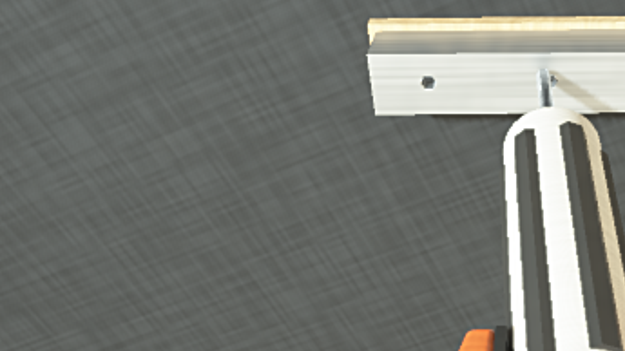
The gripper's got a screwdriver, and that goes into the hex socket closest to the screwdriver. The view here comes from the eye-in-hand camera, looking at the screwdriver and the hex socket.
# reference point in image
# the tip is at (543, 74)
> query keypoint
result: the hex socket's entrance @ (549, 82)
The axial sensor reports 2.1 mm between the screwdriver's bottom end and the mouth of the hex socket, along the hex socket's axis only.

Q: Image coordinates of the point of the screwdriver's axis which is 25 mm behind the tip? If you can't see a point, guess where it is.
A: (549, 129)

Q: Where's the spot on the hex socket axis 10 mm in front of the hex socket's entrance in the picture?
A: (548, 102)

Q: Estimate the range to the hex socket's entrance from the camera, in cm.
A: 23.6 cm

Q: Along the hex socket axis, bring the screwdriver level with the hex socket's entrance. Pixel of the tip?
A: (543, 70)

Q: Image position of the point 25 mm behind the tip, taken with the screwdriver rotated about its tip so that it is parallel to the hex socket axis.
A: (540, 128)

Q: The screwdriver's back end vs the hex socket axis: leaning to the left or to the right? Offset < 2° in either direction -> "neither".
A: right

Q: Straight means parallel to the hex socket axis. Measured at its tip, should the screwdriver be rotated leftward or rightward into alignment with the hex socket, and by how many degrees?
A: Rightward, 4°

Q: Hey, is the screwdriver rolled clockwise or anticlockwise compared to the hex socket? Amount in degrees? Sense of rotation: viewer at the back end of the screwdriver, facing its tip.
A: Unclear from this view: somewhere between 29° clockwise and 4° anticlockwise. A closer look or another angle would help.

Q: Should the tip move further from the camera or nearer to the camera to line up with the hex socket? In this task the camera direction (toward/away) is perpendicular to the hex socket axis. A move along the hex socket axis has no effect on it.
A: further

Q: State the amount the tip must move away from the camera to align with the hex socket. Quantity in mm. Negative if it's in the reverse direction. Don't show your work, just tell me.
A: 2.8

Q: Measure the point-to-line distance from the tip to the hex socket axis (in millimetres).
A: 3.2 mm
